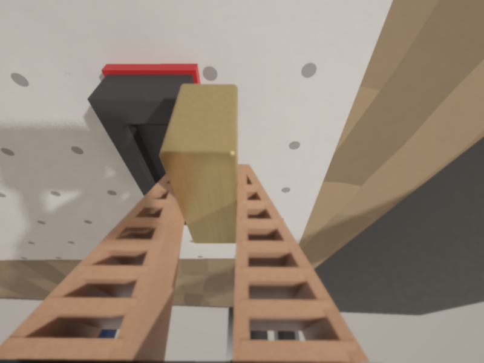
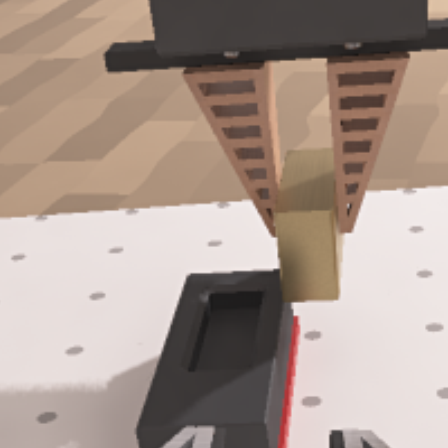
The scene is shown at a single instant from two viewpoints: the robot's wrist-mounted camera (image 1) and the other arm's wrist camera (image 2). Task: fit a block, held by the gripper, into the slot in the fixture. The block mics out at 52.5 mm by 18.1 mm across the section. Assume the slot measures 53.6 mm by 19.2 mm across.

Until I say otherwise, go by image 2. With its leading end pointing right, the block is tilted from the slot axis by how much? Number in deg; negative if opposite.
0
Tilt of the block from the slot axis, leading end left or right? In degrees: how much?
0°
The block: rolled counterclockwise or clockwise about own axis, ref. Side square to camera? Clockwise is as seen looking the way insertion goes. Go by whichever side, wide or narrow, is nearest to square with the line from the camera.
Clockwise
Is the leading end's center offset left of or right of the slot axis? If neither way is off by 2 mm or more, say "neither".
Right
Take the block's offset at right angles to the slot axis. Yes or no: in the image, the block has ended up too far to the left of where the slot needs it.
No
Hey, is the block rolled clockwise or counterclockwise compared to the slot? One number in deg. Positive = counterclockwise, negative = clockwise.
-1
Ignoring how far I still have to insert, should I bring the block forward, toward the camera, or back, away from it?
I should bring it forward.
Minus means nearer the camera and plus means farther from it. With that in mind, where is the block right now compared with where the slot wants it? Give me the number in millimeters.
+20.2 mm
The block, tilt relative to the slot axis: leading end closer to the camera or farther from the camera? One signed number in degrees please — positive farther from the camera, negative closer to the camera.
1
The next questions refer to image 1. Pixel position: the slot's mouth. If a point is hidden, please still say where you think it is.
x=165, y=170
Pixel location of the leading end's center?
x=215, y=146
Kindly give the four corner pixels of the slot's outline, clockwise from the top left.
x=125, y=127, x=171, y=127, x=193, y=200, x=161, y=200
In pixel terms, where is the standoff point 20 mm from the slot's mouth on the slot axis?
x=156, y=203
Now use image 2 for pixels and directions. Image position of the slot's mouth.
x=227, y=323
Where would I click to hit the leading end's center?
x=315, y=264
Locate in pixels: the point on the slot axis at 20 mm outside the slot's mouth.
x=218, y=267
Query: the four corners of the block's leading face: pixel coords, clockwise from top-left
x=294, y=232, x=344, y=229, x=339, y=300, x=282, y=303
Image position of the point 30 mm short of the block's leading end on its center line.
x=308, y=178
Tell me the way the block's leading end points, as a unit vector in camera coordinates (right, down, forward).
[0.08, 0.80, 0.59]
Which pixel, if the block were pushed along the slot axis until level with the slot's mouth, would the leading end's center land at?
x=317, y=285
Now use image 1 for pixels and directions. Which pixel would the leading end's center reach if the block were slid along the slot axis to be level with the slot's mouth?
x=217, y=133
